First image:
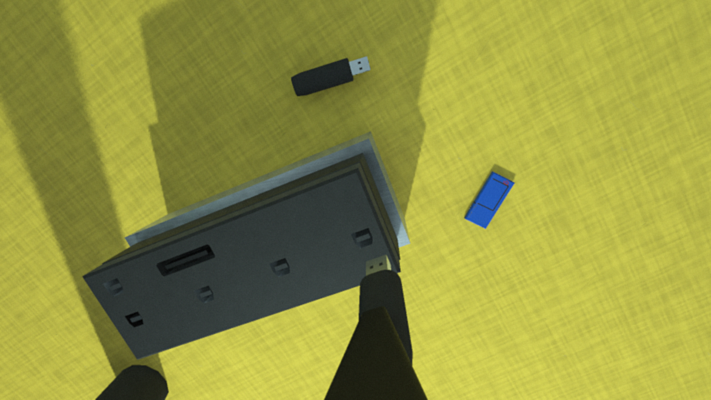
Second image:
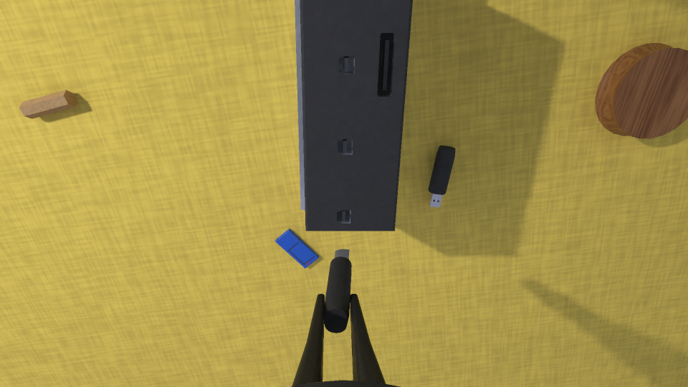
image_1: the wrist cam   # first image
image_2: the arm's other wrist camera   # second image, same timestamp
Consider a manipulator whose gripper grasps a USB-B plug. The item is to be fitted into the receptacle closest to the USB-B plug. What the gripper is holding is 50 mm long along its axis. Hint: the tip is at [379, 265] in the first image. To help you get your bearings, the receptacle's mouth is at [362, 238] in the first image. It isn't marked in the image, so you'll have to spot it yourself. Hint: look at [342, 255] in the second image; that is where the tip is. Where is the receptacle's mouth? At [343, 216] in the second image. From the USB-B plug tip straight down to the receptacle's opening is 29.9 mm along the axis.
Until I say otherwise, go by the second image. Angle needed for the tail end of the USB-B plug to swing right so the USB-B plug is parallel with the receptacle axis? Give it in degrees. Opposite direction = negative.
4

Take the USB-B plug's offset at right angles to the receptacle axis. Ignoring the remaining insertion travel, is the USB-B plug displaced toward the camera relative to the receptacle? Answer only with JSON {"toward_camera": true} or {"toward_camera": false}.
{"toward_camera": false}

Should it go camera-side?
Yes.
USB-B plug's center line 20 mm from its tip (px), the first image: [381, 298]
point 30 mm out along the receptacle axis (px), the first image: [359, 269]
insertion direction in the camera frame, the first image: [0.06, -0.28, 0.96]
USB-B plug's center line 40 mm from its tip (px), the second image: [337, 305]
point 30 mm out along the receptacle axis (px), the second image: [345, 242]
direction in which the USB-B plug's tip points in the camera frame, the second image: [0.04, -0.40, 0.92]
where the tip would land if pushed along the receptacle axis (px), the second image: [341, 228]
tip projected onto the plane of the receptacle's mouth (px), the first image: [379, 235]

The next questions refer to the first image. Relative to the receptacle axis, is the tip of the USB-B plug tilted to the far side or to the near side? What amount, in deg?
near side, 4 degrees

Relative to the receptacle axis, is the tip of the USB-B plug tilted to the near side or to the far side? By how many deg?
near side, 4 degrees

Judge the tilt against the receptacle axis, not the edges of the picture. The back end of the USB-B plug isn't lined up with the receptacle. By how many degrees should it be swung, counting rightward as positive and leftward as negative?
-2°
